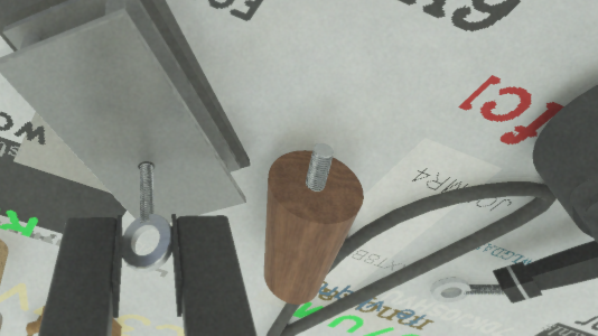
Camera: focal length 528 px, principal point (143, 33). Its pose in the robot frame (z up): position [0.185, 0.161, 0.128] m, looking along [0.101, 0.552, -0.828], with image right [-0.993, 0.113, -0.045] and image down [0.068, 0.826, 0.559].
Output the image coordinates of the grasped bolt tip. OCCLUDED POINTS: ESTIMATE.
(146, 167)
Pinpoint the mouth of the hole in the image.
(146, 166)
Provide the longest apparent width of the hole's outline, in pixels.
17 px
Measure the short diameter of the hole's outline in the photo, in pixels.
10 px
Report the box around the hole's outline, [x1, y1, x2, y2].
[137, 161, 155, 171]
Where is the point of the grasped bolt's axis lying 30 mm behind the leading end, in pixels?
(147, 268)
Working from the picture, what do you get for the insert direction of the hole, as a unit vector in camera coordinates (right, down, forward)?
[0.00, -0.64, 0.77]
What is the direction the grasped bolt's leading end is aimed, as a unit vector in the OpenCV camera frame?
[0.00, -0.64, 0.77]
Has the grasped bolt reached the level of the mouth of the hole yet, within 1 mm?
Yes
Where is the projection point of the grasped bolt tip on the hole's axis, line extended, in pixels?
(146, 167)
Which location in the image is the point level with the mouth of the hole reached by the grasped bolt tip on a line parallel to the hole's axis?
(146, 166)
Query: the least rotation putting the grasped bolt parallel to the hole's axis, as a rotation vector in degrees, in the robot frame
[0, 0, 0]
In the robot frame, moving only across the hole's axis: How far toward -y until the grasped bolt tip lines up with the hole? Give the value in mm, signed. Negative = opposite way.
0.0
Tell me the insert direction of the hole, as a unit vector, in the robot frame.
[0.04, -0.11, -0.99]
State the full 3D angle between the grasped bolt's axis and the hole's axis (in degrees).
0 degrees
